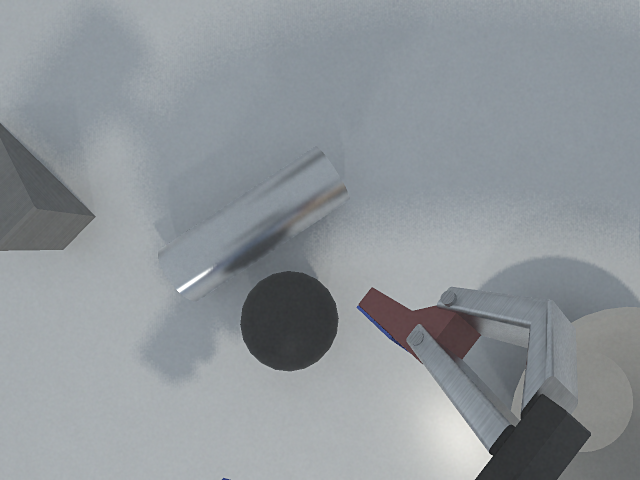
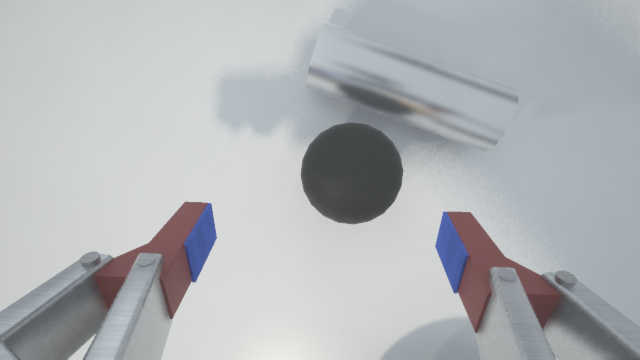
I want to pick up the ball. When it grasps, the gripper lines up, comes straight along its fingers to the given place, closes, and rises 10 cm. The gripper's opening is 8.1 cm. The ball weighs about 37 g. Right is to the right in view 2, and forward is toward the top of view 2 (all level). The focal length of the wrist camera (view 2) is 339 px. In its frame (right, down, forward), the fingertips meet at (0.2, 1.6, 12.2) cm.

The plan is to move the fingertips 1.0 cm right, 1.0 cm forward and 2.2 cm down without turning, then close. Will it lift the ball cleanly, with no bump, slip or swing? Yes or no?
No

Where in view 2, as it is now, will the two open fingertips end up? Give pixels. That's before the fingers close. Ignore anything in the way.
(254, 191) and (445, 198)

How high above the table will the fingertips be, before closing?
4.5 cm
